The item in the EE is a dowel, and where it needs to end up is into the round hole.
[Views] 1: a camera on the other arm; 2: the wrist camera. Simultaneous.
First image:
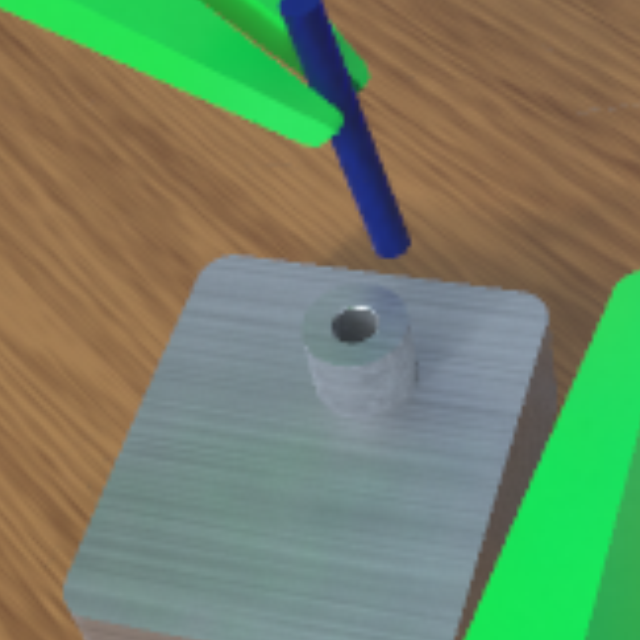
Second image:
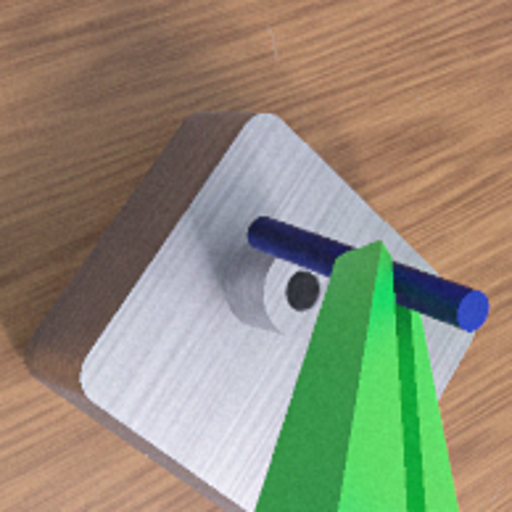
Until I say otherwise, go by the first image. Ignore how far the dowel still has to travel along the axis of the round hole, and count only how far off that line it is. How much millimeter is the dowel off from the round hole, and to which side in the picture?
7.8 mm to the right
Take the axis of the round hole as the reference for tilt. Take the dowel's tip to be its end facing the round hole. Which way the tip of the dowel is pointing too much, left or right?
It points too much to the right.
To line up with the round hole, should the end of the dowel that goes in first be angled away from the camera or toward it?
toward
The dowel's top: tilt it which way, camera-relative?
Away from the camera.
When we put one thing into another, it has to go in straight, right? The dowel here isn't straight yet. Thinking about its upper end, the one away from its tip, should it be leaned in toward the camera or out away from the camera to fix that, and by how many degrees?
Out away from the camera, 2 degrees.
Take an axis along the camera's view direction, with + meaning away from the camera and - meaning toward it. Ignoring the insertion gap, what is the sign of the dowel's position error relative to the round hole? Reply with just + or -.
+
